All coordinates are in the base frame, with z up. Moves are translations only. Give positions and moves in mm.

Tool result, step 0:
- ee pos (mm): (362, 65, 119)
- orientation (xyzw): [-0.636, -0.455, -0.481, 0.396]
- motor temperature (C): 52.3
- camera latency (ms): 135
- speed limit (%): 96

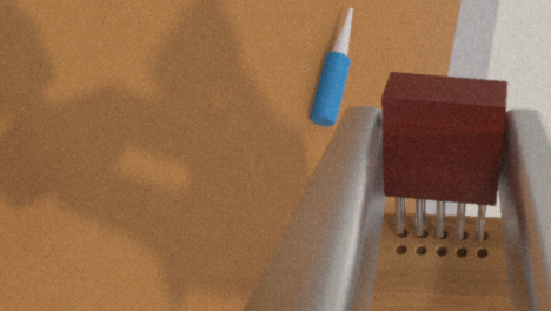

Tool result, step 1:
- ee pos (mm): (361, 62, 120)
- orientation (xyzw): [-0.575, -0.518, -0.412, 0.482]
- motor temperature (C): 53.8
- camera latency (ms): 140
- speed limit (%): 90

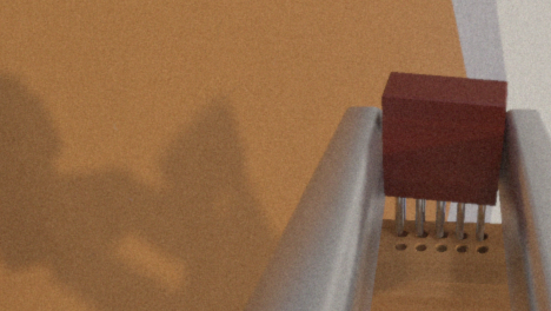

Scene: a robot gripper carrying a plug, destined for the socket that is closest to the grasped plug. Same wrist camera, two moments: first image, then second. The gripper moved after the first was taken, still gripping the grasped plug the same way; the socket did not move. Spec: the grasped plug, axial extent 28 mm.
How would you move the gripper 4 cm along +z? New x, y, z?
(361, 62, 160)
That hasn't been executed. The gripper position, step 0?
(362, 65, 119)
